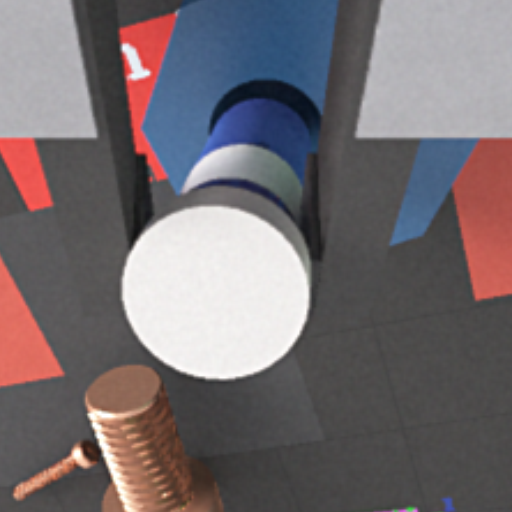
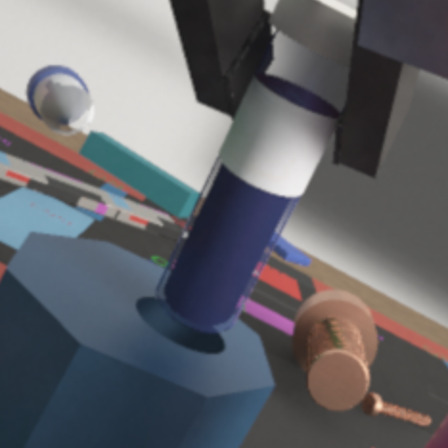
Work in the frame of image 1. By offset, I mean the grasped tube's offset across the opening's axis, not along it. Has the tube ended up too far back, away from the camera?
Yes
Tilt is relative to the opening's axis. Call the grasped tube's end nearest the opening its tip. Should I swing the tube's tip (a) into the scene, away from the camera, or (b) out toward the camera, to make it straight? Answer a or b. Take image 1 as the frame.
b
